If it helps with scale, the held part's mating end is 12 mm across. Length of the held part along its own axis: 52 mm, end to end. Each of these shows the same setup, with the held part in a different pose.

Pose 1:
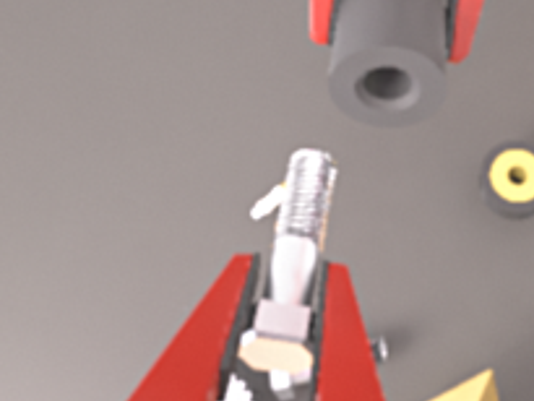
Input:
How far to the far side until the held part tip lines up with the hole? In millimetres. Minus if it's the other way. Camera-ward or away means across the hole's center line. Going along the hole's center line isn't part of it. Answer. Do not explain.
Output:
-27.4

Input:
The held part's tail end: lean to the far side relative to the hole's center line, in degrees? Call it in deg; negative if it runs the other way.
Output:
0
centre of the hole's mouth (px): (387, 89)

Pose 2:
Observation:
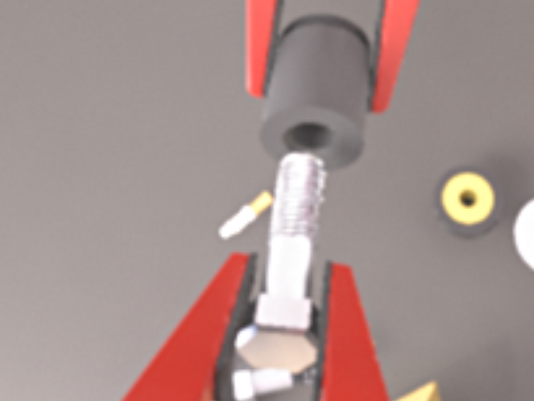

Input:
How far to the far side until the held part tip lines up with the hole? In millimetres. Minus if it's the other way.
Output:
-1.6

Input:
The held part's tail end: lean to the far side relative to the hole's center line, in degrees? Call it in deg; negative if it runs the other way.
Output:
-4
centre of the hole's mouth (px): (311, 141)

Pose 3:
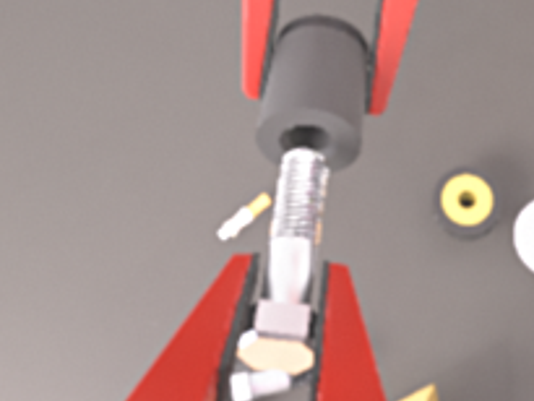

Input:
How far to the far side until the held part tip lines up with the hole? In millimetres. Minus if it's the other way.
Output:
0.0

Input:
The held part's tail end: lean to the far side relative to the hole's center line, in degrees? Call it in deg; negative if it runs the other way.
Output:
0
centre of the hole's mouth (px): (308, 143)

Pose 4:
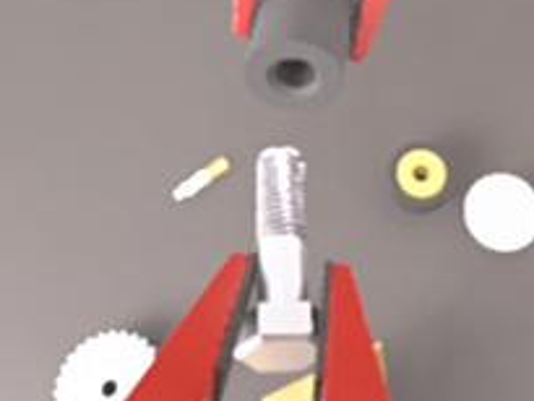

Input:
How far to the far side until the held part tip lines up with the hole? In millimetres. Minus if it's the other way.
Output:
-4.8

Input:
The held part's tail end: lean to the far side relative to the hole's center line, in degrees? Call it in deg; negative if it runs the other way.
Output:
1
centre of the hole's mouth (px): (294, 78)
